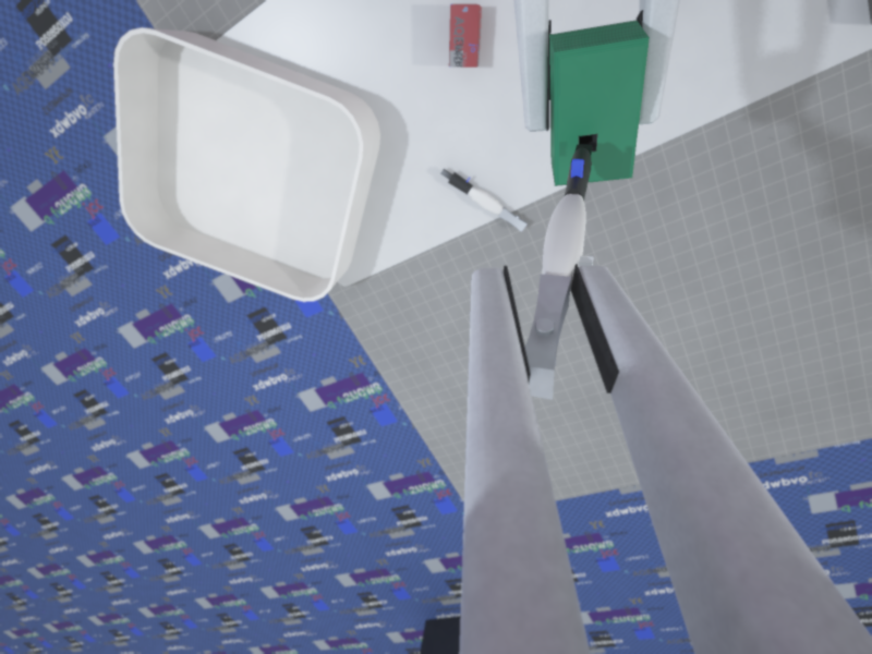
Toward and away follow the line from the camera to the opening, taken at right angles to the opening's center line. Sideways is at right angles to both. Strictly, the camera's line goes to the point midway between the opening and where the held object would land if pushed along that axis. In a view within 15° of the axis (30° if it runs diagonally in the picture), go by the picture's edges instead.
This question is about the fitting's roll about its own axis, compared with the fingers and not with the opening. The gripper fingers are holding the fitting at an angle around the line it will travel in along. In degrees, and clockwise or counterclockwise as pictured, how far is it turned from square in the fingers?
7 degrees, counterclockwise

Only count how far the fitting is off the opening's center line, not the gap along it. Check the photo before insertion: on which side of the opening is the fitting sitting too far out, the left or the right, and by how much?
The left, 1 mm

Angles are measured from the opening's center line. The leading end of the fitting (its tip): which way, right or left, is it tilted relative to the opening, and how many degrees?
Right, 12°

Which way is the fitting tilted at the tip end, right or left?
Right
